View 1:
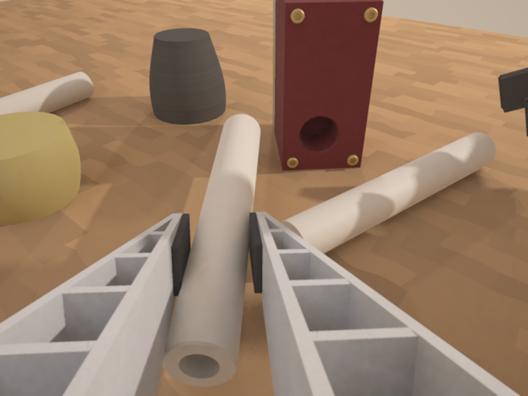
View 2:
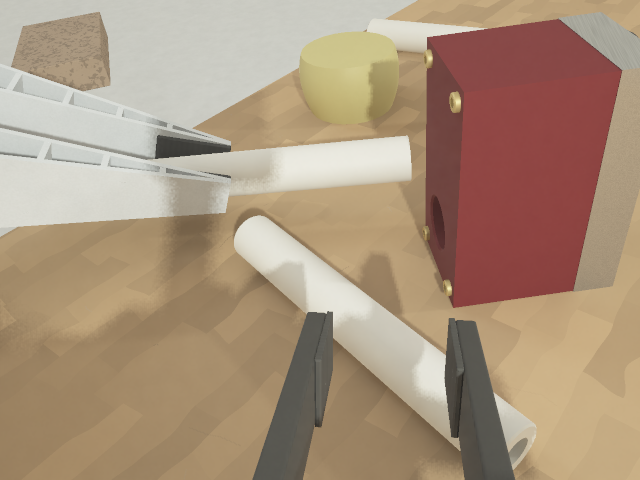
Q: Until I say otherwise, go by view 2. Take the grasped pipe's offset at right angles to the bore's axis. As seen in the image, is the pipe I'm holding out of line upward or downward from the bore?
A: upward
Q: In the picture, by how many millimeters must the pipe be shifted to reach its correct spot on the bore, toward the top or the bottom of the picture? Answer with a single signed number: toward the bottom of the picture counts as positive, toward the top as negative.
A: +28 mm
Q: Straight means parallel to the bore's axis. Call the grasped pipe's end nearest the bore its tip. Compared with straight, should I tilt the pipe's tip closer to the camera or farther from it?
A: Farther from the camera.
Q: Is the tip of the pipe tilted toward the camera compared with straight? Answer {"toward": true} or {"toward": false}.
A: {"toward": true}
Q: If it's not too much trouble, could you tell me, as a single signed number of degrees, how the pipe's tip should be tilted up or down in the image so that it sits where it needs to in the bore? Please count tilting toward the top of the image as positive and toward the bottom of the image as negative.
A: +3°
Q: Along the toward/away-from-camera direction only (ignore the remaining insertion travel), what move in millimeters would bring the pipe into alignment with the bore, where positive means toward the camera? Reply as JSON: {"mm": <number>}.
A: {"mm": 31}
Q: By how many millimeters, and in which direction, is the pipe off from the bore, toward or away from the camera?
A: 31 mm away from the camera
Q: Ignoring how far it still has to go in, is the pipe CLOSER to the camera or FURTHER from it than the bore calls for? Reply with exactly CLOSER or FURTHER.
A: FURTHER
